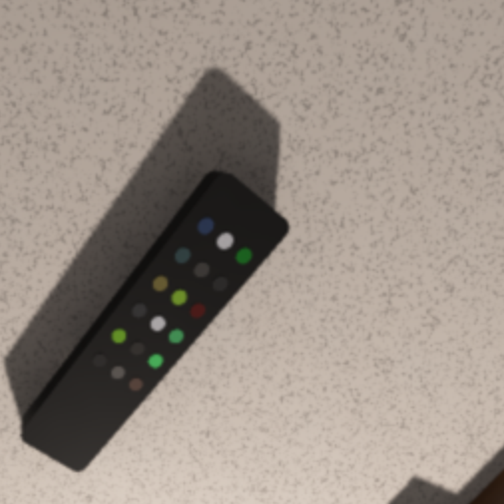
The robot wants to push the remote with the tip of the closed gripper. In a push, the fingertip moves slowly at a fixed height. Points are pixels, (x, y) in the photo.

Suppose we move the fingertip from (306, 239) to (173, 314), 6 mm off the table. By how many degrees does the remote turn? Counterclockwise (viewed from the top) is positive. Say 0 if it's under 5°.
16
